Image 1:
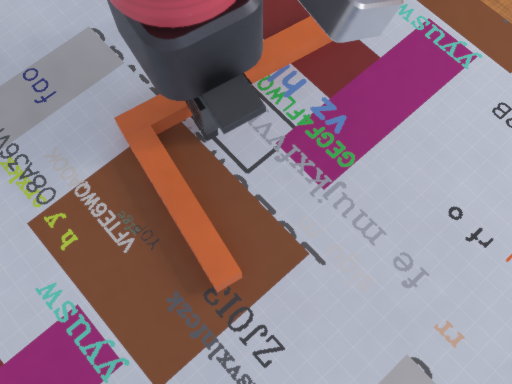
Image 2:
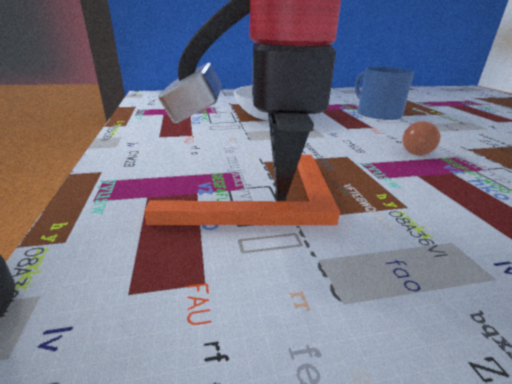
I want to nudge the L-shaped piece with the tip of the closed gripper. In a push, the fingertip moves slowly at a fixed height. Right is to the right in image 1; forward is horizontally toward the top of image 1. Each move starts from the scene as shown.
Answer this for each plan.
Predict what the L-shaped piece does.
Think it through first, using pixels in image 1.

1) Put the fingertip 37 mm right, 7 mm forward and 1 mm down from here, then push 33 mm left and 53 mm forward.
Center of mass: (214, 124)
Path: (264, 120) to (216, 52)
Looking along the push, its line passes 30 mm right of the center of mass.
Pushing on the right turns it counterclockwise.
Answer: It slides, and turns counterclockwise by about 15° (seen from above).

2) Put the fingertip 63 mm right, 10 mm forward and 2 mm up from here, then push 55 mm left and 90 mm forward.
Center of mass: (214, 124)
Path: (304, 112) to (222, 2)
Looking along the push, its line passes 54 mm right of the center of mass.
Pushing on the right turns it counterclockwise.
Answer: It slides, and turns counterclockwise by about 35° (seen from above).

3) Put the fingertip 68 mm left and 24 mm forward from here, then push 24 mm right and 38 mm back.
Center of mass: (214, 124)
Path: (105, 96) to (136, 148)
Looking along the push, its line passes 50 mm right of the center of mass.
Pushing on the right turns it counterclockwise.
Answer: It slides, and turns counterclockwise by about 15° (seen from above).

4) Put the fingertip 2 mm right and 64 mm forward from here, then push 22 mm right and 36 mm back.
Center of mass: (214, 124)
Path: (211, 45) to (243, 90)
Looking along the push, its line passes 30 mm left of the center of mass.
Pushing on the left turns it clockwise.
Answer: It slides, and turns clockwise by about 15° (seen from above).

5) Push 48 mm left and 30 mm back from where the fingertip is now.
Center of mass: (214, 124)
Path: (206, 128) to (128, 170)
Looking along the push, its line passes 1 mm right of the center of mass.
That leaves almost no lever to turn it.
Answer: It slides along with almost no turn.
